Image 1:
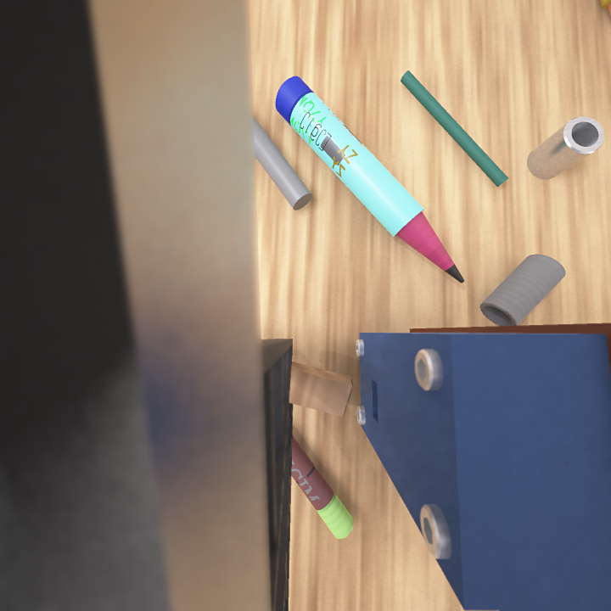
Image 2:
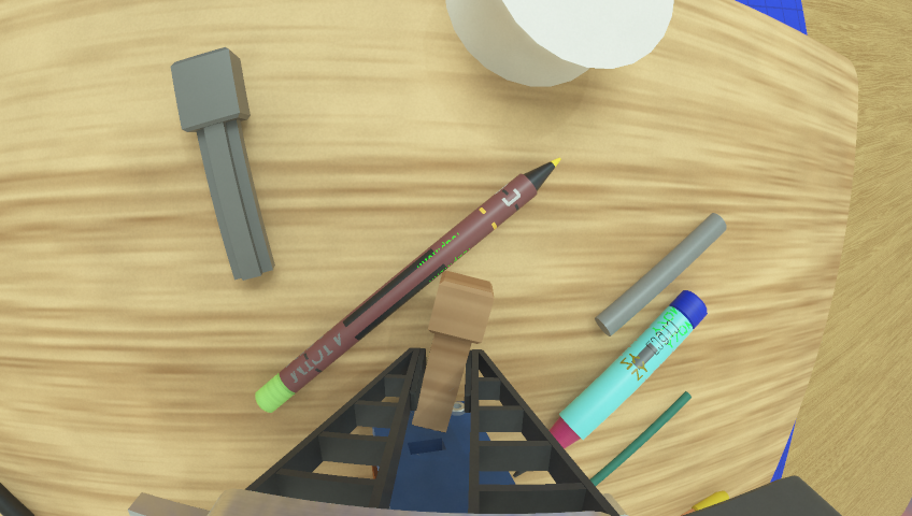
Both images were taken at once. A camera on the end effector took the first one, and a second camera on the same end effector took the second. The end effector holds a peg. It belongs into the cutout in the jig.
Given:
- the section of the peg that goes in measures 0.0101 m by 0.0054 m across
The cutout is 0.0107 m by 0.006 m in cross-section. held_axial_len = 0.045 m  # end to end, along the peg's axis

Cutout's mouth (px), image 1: (374, 400)
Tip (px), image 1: (348, 396)
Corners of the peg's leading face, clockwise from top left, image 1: (351, 379), (353, 386), (344, 415), (343, 406)
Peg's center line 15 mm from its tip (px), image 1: (298, 383)
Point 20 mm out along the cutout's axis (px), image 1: (305, 400)
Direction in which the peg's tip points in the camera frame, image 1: [0.97, 0.25, -0.03]
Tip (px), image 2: (429, 425)
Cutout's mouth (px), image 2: (426, 446)
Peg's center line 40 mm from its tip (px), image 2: (463, 298)
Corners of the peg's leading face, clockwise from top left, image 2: (414, 417), (445, 424), (444, 432), (413, 425)
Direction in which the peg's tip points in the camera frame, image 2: [-0.25, 0.95, 0.18]
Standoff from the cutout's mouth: 7.7 mm
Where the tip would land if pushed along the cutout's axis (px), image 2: (429, 445)
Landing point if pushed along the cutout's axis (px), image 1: (374, 396)

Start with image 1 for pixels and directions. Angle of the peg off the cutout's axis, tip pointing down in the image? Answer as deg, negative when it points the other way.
+14

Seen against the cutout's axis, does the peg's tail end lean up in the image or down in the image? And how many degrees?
Up, 14°

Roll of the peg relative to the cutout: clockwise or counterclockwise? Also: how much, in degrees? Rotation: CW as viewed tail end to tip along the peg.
Clockwise, 17°

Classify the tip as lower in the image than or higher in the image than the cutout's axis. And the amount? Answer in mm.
Higher, 1.0 mm

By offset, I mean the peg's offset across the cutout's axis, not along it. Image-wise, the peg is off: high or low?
High

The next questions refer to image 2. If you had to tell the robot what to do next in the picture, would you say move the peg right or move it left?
I'd say move it left.

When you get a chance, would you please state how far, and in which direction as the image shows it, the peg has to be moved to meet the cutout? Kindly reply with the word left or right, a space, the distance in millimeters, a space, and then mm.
left 1.0 mm
